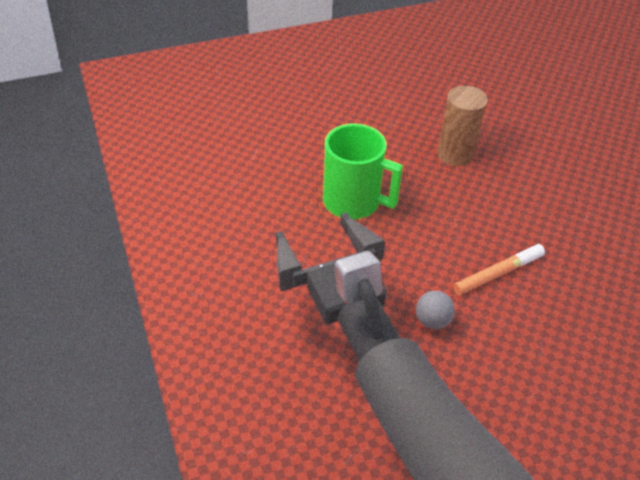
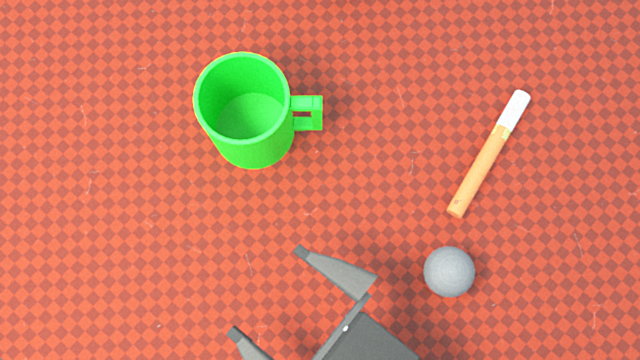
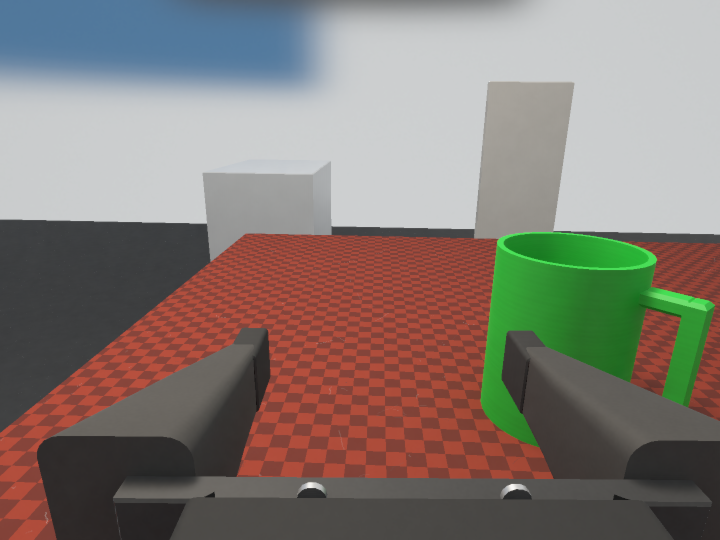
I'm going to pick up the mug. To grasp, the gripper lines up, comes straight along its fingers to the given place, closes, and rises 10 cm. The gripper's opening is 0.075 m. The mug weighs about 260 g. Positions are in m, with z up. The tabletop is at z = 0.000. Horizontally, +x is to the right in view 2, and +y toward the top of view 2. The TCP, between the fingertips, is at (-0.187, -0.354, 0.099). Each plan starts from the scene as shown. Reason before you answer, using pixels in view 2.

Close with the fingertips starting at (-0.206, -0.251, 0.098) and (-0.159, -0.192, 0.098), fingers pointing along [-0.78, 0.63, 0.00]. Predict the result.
Open fingertips: (242, 163) and (298, 96)
Their height above the table: 0.098 m
Way in: a finger hits the mug at (321, 109).
Answer: A finger hits the mug on the way in.

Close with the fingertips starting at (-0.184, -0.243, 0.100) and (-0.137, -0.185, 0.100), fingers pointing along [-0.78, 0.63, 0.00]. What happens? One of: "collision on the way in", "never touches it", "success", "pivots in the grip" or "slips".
Open fingertips: (268, 154) and (324, 87)
Their height above the table: 0.100 m
Way in: clear.
The fingers overlap it by 0.003 m from their tips.
They meet a corner or a slope.
That's too steep for friction to hold.
Answer: slips

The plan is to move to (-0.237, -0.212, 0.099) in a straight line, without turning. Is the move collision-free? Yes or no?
Path of the gripper's tip: (263, 288) to (206, 119)
Height above the table: 0.099 m to 0.099 m
After 0.094 m, a finger hits the mug at (262, 138).
Answer: No

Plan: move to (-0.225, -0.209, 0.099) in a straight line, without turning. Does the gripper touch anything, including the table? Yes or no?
Path of the gripper's tip: (263, 288) to (221, 115)
Height above the table: 0.099 m to 0.099 m
After 0.097 m, a finger hits the mug at (270, 132).
Answer: Yes
